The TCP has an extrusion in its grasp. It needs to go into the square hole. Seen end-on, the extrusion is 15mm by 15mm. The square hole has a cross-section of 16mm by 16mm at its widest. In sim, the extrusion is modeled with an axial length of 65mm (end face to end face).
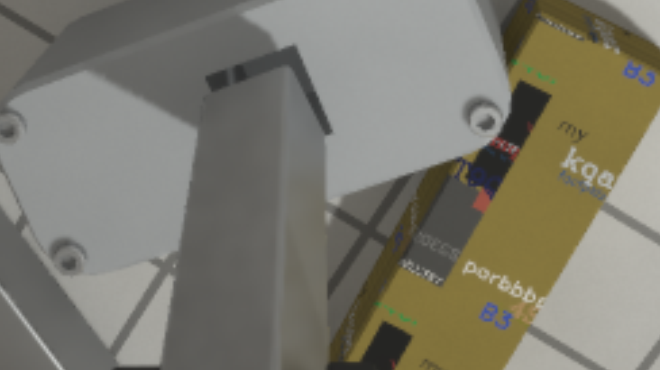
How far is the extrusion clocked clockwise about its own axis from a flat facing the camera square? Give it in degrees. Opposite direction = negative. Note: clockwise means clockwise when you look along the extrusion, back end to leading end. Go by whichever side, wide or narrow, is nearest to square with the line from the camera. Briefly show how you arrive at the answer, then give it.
Across its leading end, its midline runs from (220,133) to (308,102)
Square to the camera, that would run from (216,115) to (312,121)
So it's rolled about 27° anticlockwise
So: -27
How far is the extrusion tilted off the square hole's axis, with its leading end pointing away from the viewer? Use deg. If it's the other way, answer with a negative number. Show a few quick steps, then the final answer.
Leading end at (264,118)
30 mm back along its center line: (254,257)
If it were straight, that would be at (230,222)
The difference has a component of 27.2 px away from the viewer
At about 6.98 px/mm, that's 27.2 / 6.98 = 3.9 mm
Its back end leans asin(3.9 / 30) = 7° that way, so its leading end points toward the viewer
So: -7
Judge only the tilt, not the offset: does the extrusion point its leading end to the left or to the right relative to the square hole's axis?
Left
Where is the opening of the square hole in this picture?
(268,104)
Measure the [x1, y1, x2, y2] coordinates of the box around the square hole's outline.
[204, 44, 333, 163]
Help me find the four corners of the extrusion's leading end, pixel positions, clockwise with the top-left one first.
(200,96), (289,63), (327,139), (240,170)
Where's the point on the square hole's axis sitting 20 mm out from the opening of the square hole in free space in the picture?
(248,166)
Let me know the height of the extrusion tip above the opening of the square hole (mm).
4.7
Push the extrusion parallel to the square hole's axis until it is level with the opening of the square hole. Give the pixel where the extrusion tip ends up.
(268,104)
